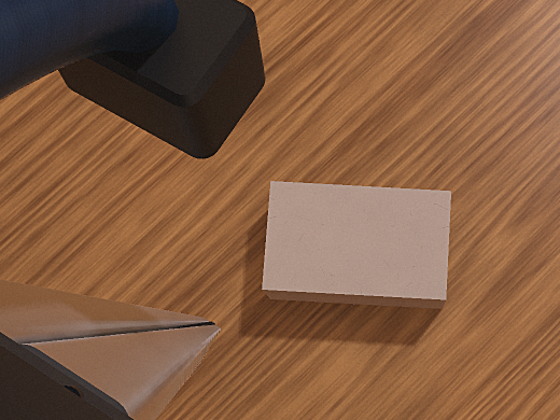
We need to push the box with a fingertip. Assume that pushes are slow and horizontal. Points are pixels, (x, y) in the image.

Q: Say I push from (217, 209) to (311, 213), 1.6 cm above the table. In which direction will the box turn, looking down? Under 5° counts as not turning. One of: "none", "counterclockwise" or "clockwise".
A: clockwise
